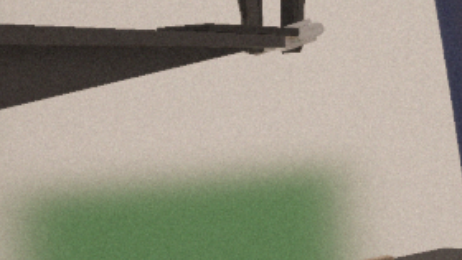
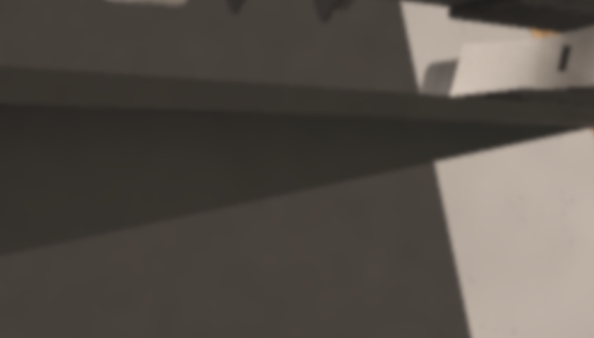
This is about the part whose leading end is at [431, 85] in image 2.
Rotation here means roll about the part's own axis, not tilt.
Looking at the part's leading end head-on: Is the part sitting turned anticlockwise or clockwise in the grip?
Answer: Anticlockwise
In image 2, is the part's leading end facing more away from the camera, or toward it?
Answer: Away
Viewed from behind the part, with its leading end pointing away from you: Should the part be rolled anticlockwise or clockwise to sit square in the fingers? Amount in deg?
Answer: 17 deg anticlockwise
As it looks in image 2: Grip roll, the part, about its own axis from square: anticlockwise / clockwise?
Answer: Clockwise
